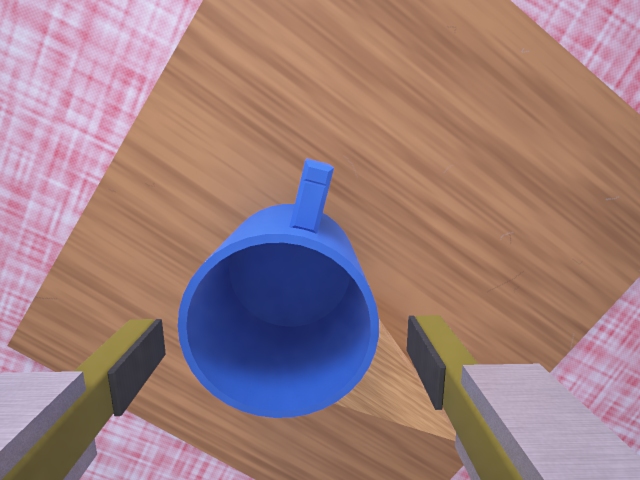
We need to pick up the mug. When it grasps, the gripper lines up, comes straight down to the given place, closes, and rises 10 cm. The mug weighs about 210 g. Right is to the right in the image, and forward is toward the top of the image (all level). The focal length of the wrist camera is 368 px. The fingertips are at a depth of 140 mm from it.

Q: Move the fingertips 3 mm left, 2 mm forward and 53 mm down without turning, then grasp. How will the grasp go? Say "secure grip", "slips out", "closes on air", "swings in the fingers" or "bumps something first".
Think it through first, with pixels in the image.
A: Open fingertips: (198, 283) and (375, 281)
Their height above the table: 39 mm
Way in: clear.
The fingers overlap it by 44 mm from their tips.
Width at the pads: 80 mm
Once gripped, the pads press on it head-on.
Weight: about 210 g
Center of mass: (289, 278), 3 mm horizontally from the middle of where it's gripped
The pads can hold that.
Answer: secure grip

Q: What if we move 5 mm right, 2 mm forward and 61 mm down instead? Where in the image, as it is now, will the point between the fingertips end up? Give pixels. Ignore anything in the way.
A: (303, 277)

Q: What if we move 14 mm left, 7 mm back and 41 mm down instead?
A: (262, 307)

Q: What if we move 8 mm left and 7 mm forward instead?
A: (263, 317)

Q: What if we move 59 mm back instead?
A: (289, 463)
